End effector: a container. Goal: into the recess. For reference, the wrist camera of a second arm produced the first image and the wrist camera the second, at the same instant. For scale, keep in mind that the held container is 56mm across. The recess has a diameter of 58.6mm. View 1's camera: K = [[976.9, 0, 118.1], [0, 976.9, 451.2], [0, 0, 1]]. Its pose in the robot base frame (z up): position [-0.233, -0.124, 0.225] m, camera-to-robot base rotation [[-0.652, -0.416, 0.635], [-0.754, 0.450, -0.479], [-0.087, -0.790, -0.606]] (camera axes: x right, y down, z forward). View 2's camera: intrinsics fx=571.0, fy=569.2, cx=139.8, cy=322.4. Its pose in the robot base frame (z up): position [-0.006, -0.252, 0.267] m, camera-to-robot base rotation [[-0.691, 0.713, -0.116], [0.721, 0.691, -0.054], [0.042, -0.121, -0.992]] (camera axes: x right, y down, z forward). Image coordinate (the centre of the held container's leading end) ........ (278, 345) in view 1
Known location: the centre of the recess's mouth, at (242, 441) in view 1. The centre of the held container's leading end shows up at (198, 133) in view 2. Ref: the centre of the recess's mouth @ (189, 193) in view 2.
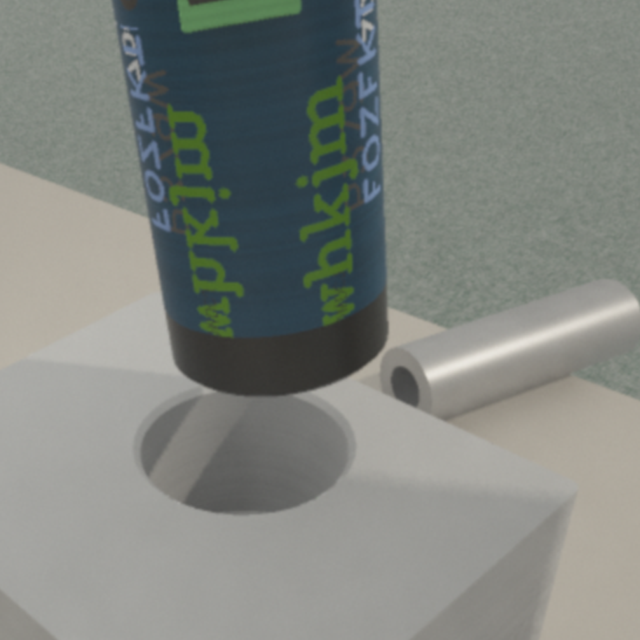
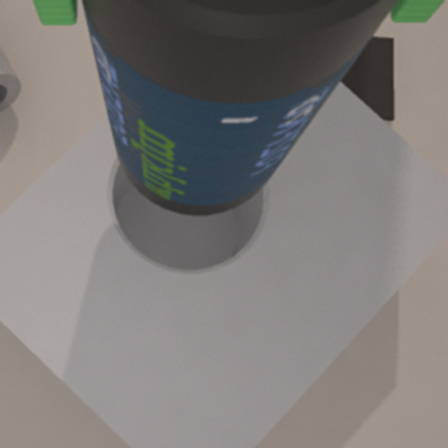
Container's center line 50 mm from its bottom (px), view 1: (259, 158)
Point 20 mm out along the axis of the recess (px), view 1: (242, 382)
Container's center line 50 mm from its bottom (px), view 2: (213, 61)
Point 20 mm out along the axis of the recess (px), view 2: (196, 173)
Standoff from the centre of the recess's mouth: 31 mm
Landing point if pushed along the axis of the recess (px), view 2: (187, 169)
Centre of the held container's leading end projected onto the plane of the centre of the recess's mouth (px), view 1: (277, 439)
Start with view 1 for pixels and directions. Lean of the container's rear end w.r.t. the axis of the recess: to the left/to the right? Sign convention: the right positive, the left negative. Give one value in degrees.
-6
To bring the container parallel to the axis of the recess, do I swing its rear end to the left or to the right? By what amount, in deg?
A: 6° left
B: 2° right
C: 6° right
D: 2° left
C
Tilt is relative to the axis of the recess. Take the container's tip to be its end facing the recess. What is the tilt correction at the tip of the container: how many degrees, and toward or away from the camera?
4° away from the camera
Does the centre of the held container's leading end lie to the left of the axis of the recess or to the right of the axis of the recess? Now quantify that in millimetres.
Right, 10 mm
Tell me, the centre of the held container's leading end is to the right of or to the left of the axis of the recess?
Right
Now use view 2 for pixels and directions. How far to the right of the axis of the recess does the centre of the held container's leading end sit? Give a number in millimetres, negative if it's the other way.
-4
